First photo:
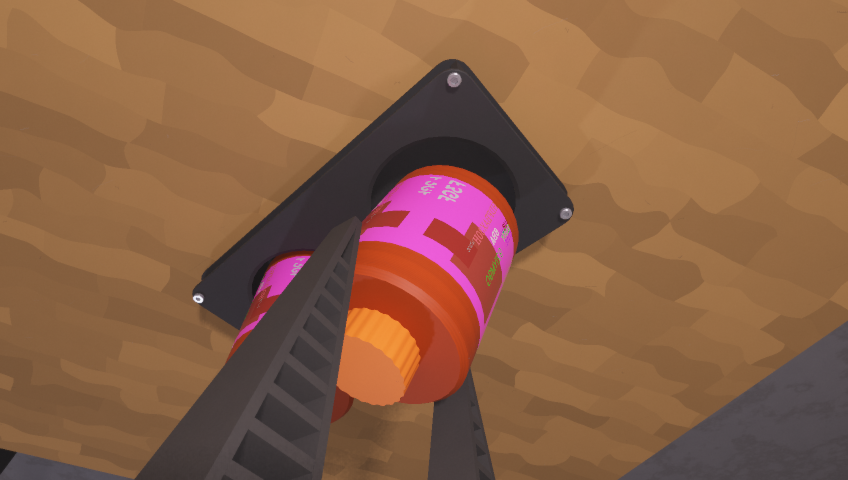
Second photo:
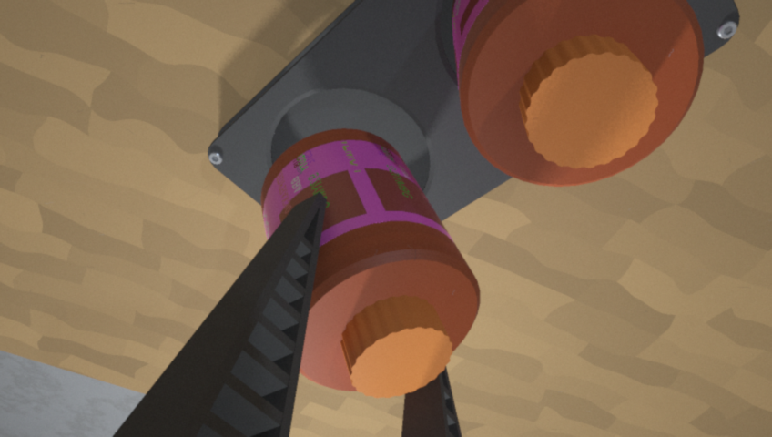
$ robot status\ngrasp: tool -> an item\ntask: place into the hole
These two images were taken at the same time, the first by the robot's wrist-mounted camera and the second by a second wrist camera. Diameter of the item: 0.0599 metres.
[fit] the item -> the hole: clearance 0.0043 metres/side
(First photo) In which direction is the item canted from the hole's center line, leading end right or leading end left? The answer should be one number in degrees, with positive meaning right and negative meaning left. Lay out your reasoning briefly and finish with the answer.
Leading end at (451,226)
50 mm back along its center line: (406,297)
If it were straight, that would be at (456,305)
The difference has a component of 49.5 px left
At about 2.8 px/mm, that's 49.5 / 2.8 = 17.7 mm
Its rear end leans asin(17.7 / 50) = 21° that way, so its leading end points right
So: 21

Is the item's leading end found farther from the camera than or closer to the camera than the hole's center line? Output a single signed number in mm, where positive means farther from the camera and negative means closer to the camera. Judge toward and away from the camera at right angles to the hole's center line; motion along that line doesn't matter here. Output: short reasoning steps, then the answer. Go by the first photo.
The first photo: leading end at (451,226), hole at (442,208)
The second photo: leading end at (336,193), hole at (349,164)
Let g be the gap along the axis, d the offset away from the first photo's camera, and s the offset to the right in the first photo
s ≈ 3.6 mm
In the first photo it looks 8.0 mm out along the axis: 0.53 g + 0.85 d - 0.01 s = 8.0
In the second photo it looks 12.4 mm out along the axis: 0.54 g - 0.8 d + 0.26 s = 12.4
Solving: g = 18.3 mm, d = -2.0 mm
So: -2.0

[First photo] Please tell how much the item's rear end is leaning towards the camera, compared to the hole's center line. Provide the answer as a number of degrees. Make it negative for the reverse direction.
2

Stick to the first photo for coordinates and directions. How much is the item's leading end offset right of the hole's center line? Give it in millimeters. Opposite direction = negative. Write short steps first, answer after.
Leading end at (451,226), hole at (442,208)
Gap along the axis ≈ 18.2 mm
Pushed straight in, it lands at (450,204)
Its miss has a component of 7.6 px right
Scale that way ≈ 2.12 px/mm
Offset = 7.6 / 2.12 = 3.6 mm
So: 3.6
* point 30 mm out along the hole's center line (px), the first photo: (444,246)
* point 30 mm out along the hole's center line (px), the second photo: (340,206)
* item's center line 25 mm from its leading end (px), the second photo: (350,231)
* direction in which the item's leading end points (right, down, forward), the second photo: [-0.29, -0.59, 0.75]
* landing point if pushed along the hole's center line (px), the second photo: (342,169)
